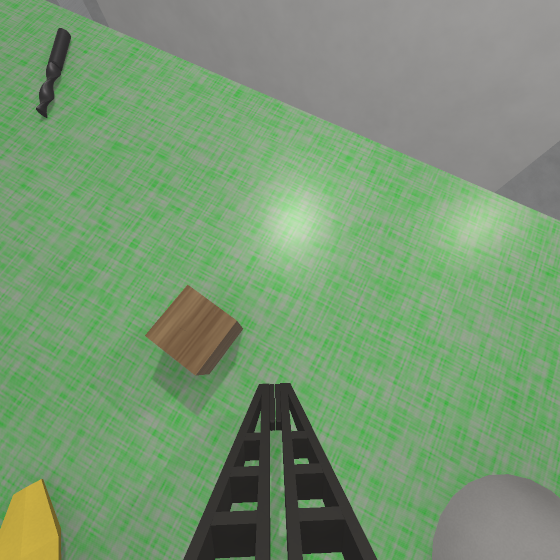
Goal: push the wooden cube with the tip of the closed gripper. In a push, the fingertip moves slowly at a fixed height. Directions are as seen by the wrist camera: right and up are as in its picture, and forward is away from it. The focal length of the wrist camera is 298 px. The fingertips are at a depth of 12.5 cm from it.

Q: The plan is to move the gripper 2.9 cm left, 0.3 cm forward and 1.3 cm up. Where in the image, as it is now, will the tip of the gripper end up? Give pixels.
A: (207, 355)

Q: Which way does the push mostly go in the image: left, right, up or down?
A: left

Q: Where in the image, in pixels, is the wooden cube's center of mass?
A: (199, 331)

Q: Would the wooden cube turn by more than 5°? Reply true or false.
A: true
